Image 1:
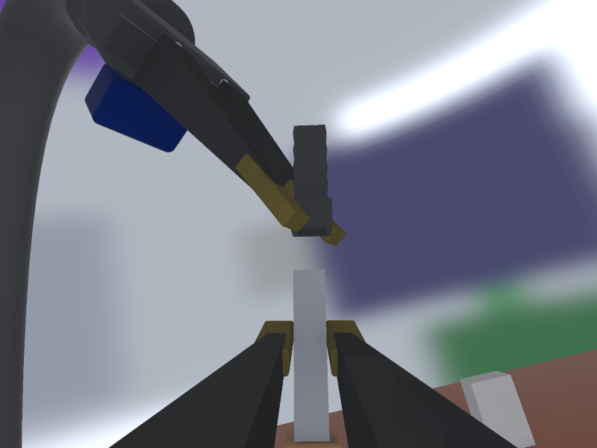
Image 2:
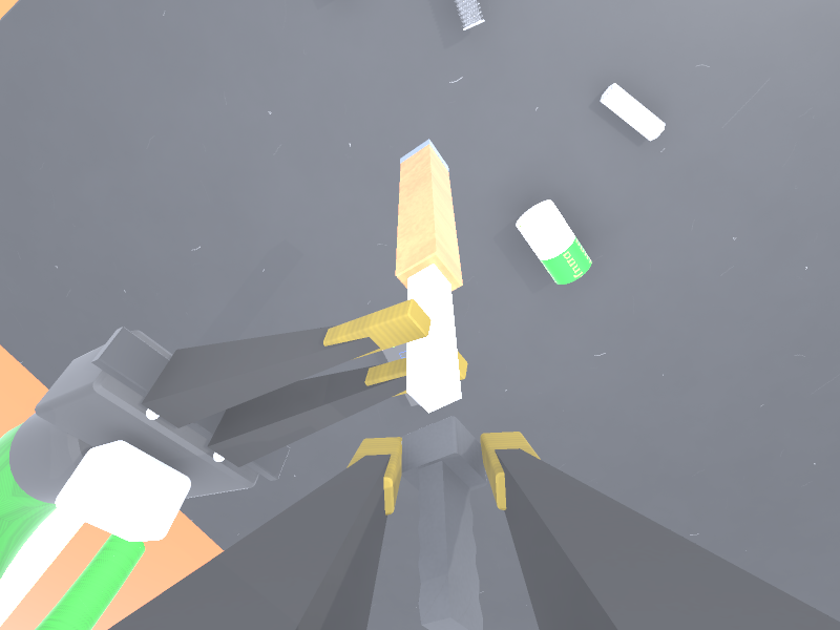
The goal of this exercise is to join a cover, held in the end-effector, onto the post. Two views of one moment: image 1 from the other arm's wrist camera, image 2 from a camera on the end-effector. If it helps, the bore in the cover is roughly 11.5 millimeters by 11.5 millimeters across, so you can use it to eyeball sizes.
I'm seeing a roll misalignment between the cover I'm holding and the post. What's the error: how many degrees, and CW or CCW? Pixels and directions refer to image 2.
3° CW

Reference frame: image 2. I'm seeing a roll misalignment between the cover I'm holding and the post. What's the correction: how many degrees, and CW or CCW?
3° CCW

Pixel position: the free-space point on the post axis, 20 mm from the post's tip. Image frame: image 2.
[436, 456]

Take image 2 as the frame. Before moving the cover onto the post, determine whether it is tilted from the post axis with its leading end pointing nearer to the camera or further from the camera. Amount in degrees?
0°

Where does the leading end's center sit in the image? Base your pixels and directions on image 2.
[442, 441]

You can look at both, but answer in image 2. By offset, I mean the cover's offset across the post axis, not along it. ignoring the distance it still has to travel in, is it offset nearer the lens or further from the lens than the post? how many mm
further from the lens, 1 mm

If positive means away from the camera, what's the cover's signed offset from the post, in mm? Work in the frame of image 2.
+1 mm

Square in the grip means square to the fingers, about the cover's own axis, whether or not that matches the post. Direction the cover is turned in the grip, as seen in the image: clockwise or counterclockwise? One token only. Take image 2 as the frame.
counterclockwise

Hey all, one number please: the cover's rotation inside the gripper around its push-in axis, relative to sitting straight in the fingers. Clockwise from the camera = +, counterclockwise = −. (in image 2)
-29°

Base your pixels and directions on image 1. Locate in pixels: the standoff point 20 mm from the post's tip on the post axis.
[307, 218]

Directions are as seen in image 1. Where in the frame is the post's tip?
[308, 271]

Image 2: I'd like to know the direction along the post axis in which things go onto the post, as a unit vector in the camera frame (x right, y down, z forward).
[-0.01, -0.63, 0.77]

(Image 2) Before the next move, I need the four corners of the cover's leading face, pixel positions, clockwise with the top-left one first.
[400, 435], [454, 414], [483, 447], [432, 466]

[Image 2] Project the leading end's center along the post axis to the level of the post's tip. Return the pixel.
[440, 396]

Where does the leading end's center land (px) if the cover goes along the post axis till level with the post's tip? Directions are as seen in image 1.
[312, 272]

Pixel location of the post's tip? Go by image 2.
[434, 394]

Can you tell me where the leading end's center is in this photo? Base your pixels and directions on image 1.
[311, 232]

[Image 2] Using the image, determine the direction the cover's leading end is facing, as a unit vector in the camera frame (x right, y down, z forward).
[-0.01, -0.63, 0.77]

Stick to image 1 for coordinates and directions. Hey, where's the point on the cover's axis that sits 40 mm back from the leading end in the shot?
[309, 136]

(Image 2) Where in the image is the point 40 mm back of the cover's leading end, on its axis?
[451, 613]
